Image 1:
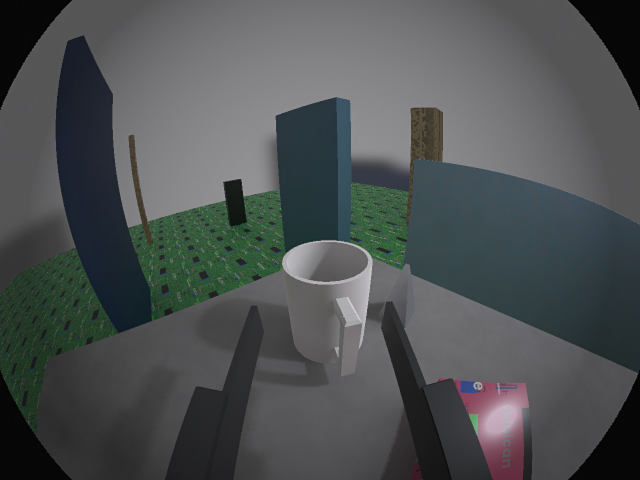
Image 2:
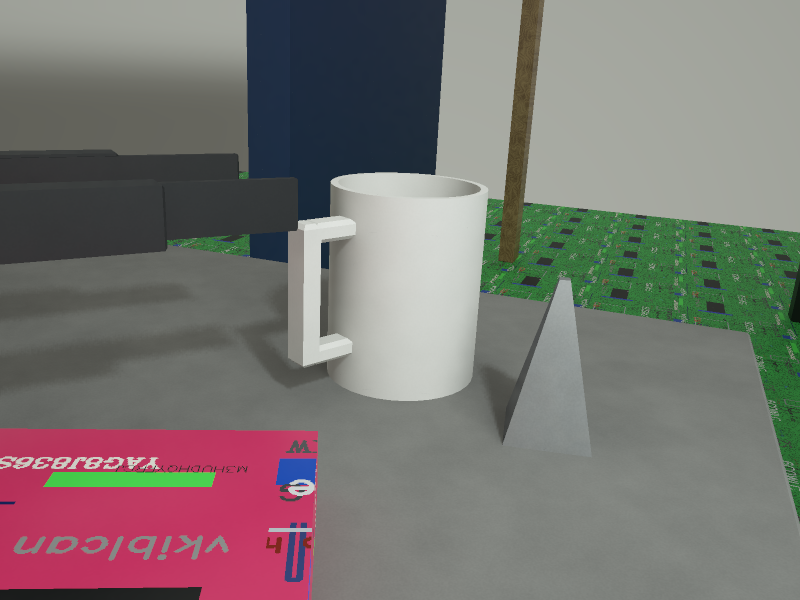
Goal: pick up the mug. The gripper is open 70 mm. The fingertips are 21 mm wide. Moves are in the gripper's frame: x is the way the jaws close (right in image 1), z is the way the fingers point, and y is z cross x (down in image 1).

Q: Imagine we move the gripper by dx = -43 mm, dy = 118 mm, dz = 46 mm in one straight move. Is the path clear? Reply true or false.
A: false
